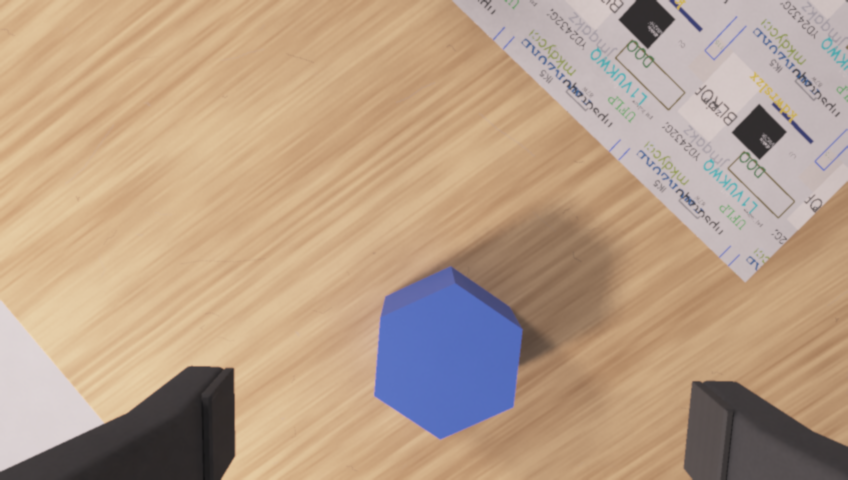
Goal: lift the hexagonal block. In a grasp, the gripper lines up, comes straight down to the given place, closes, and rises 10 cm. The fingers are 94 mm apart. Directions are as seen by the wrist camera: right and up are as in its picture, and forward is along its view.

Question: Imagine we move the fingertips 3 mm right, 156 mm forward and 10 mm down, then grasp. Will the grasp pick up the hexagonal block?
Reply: Yes

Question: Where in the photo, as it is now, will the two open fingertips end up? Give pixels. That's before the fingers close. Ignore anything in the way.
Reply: [344, 339] and [549, 345]

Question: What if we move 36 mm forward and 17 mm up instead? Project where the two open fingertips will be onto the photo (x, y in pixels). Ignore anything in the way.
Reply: [276, 311] and [630, 321]

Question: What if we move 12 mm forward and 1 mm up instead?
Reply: [251, 393] and [664, 405]

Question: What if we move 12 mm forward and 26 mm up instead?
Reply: [251, 280] and [665, 293]
